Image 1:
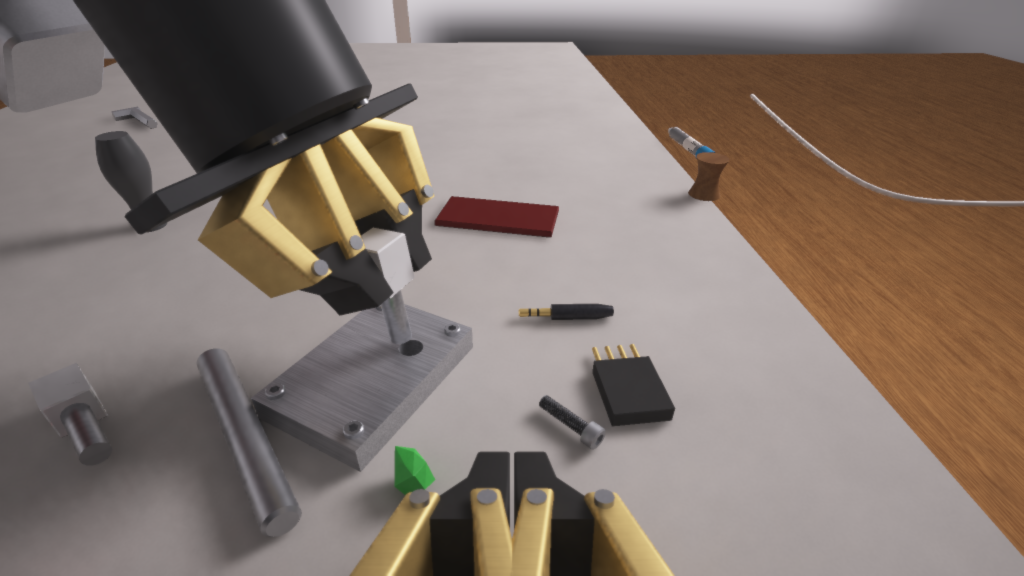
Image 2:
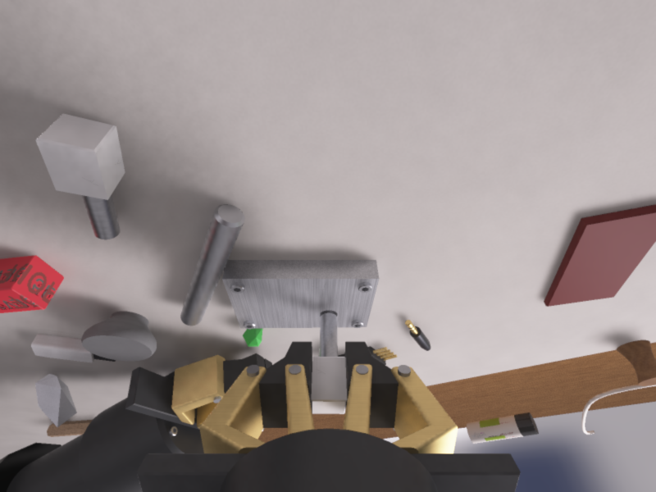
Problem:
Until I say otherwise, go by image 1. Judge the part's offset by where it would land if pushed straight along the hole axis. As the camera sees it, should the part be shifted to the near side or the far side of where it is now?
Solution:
the near side
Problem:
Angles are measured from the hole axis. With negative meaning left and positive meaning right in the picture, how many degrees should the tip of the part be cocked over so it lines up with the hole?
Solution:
-5°
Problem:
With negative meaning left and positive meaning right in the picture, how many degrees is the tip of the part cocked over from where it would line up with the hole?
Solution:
5°
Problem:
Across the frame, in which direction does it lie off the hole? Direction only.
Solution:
left
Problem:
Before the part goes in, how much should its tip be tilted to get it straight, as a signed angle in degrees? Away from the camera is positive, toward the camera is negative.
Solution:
+2°
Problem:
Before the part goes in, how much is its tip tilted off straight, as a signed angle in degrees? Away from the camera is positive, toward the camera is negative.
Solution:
-2°
